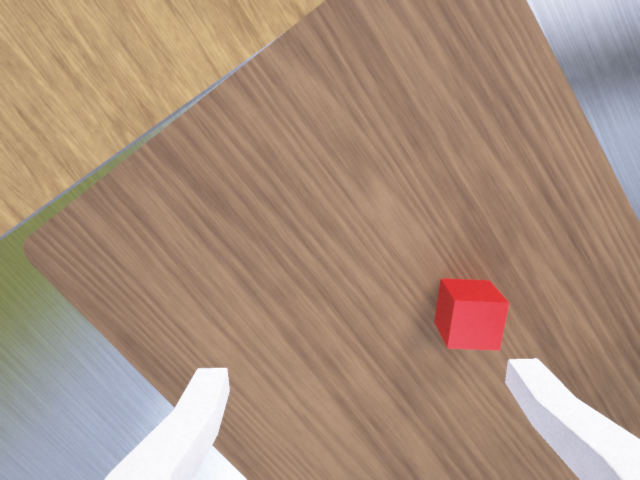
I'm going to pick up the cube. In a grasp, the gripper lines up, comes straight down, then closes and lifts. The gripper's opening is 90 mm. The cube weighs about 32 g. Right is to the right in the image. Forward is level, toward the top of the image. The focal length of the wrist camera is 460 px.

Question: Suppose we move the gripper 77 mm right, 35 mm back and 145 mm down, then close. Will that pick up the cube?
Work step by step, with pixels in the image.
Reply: Open fingertips: [390, 288] and [528, 284]
Their height above the table: 8 mm
Way in: clear.
The fingers overlap it by 25 mm from their tips.
Width at the pads: 32 mm
Once gripped, the pads press on it head-on.
Weight: about 32 g
Center of mass: [469, 313], 15 mm horizontally from the middle of where it's gripped
The pads can hold that.
Answer: Yes

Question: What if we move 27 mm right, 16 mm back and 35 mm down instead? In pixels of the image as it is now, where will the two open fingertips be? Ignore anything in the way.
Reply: [313, 360] and [534, 353]

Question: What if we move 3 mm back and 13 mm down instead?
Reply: [235, 366] and [490, 358]
